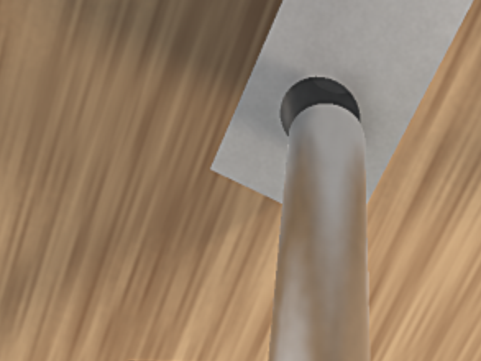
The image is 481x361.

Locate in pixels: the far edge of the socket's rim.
x=309, y=152

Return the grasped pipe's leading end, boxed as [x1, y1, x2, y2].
[288, 103, 364, 175]

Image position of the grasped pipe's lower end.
x=326, y=140

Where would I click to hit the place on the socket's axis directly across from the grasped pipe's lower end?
x=315, y=130

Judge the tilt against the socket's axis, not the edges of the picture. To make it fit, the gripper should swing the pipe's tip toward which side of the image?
Right

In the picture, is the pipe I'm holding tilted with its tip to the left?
Yes

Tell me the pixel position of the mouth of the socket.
x=320, y=116

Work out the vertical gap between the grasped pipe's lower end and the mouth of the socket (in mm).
5 mm

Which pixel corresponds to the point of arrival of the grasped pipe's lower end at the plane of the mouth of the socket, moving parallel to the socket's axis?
x=330, y=126

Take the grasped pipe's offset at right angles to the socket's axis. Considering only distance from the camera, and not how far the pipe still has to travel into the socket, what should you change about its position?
Move it closer to the camera

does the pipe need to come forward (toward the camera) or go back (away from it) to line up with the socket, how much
forward, 1 mm

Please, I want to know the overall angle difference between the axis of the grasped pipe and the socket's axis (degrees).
6°
